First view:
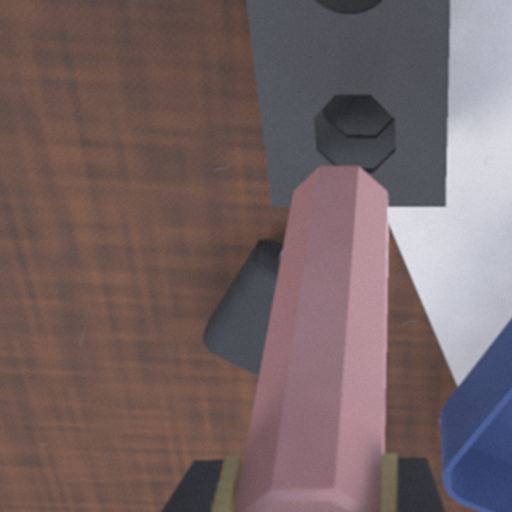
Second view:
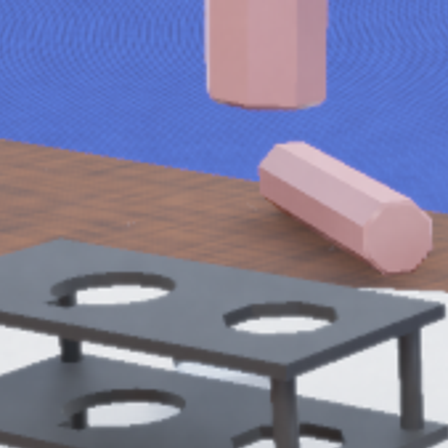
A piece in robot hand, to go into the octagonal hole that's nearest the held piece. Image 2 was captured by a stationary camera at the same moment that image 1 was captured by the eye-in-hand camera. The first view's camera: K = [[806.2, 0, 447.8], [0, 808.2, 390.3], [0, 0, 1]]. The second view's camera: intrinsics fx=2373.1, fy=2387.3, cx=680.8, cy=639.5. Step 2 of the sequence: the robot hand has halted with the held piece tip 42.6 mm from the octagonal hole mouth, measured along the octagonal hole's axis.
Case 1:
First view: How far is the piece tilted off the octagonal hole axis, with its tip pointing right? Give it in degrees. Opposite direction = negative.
-1
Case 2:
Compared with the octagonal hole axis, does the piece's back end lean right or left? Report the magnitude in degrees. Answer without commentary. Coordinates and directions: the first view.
Right, 1 deg
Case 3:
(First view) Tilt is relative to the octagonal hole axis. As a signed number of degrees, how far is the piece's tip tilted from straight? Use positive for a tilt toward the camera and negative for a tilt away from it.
+4°
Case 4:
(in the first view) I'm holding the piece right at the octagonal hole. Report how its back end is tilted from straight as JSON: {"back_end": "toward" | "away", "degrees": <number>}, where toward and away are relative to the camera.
{"back_end": "away", "degrees": 4}
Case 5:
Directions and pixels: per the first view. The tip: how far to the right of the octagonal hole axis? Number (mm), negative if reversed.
-0.9
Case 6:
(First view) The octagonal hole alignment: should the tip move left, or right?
Right
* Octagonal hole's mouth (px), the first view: (355, 134)
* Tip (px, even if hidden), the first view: (342, 205)
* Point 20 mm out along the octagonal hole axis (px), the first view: (351, 164)
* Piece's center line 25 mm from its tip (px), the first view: (336, 266)
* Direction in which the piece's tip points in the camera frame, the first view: [-0.04, -0.69, 0.73]
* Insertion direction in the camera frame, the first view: [-0.04, -0.63, 0.78]
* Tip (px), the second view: (265, 99)
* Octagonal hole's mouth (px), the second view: (280, 317)
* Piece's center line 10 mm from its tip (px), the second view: (266, 45)
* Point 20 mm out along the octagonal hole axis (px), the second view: (274, 216)
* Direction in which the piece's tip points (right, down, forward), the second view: [-0.07, 0.90, 0.42]
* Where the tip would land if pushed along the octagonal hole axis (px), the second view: (279, 318)
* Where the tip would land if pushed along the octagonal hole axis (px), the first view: (351, 136)
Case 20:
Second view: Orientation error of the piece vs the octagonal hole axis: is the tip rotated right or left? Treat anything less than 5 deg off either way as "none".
none
